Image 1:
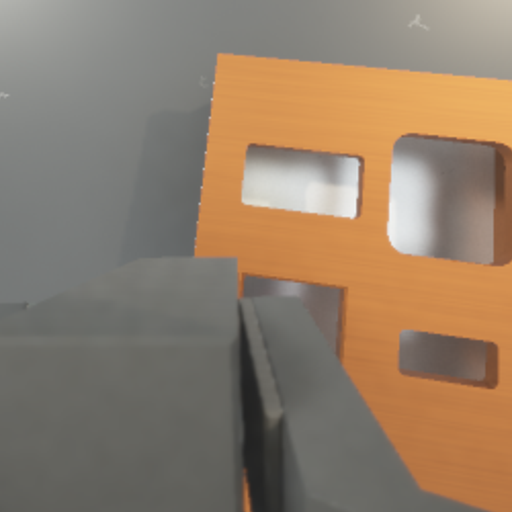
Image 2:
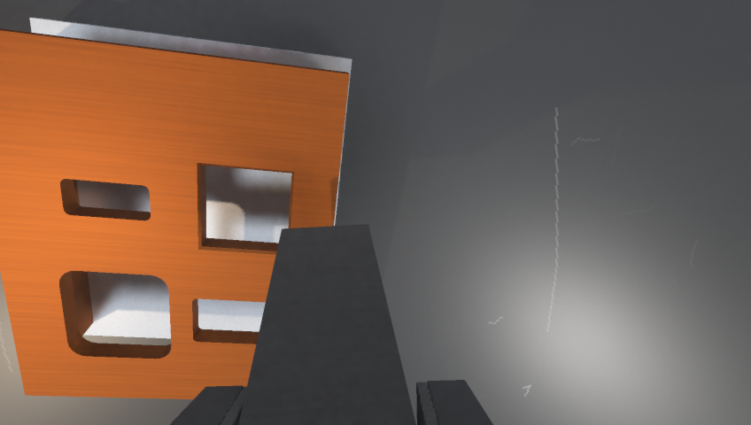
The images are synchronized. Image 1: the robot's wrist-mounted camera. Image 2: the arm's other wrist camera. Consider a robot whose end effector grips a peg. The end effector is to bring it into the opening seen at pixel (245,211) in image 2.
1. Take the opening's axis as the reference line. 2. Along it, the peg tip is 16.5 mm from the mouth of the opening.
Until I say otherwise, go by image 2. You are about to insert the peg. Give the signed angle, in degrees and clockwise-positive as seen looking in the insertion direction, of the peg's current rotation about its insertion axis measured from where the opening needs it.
-8°

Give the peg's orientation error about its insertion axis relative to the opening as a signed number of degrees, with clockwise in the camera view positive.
-8°

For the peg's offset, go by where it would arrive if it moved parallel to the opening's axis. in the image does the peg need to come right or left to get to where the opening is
left

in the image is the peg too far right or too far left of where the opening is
too far right

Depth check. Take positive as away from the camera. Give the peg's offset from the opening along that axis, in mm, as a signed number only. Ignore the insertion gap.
+2.6
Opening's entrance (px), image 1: (289, 334)
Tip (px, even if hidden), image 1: (190, 307)
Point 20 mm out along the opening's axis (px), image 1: (299, 357)
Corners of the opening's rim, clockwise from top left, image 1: (244, 275), (344, 289), (337, 397), (234, 380)
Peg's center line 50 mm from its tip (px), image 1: (153, 379)
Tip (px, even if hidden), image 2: (327, 263)
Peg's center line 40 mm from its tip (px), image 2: (329, 379)
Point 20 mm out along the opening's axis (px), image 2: (230, 243)
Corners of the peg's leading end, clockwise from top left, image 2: (284, 229), (366, 225), (367, 295), (291, 300)
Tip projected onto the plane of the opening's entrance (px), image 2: (327, 236)
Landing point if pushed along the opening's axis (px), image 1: (195, 296)

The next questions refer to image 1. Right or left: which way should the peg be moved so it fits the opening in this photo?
right

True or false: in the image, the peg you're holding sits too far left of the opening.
True
